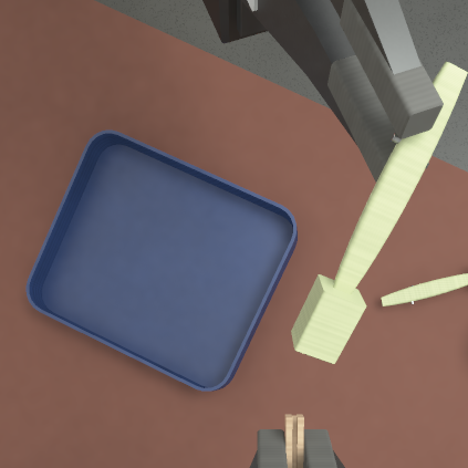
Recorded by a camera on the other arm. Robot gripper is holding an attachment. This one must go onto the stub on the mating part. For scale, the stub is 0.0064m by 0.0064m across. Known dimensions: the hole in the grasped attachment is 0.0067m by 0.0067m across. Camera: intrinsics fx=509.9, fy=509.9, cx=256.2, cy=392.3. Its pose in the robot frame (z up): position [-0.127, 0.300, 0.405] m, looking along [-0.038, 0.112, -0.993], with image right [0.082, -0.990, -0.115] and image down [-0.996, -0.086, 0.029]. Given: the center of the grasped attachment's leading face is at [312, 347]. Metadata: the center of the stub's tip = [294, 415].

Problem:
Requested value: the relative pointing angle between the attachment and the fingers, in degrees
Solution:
62°
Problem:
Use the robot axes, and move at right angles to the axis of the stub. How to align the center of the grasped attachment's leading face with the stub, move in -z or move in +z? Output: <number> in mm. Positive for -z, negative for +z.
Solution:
-8.8
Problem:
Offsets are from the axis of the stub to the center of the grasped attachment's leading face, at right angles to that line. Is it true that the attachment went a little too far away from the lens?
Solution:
Yes
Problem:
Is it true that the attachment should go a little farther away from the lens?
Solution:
No
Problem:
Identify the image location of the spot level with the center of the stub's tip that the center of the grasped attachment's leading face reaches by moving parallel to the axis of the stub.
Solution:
[311, 411]
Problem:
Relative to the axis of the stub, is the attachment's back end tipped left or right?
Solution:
Right
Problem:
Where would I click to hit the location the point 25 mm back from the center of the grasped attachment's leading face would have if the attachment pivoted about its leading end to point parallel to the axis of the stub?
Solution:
[313, 277]
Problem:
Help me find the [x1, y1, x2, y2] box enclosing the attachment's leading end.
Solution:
[290, 330, 335, 365]
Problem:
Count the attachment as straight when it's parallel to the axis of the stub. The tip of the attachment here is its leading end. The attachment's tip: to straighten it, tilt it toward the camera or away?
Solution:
Toward, by 21°.
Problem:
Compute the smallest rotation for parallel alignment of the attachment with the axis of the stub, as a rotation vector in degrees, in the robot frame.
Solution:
[-5, 19, 25]
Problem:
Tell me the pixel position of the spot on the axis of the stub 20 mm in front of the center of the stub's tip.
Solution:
[295, 360]
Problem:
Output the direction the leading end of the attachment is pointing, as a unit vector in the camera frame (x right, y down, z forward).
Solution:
[-0.37, 0.78, 0.50]
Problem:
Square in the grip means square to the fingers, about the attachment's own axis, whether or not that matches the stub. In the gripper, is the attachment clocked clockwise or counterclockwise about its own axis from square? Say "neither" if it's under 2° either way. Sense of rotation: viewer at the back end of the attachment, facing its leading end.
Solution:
Counterclockwise
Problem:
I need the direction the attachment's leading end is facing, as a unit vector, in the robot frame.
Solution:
[-0.83, 0.36, -0.43]
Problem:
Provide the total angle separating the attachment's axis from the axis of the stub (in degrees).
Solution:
31°
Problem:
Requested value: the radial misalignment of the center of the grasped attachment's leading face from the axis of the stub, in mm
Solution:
10.7 mm
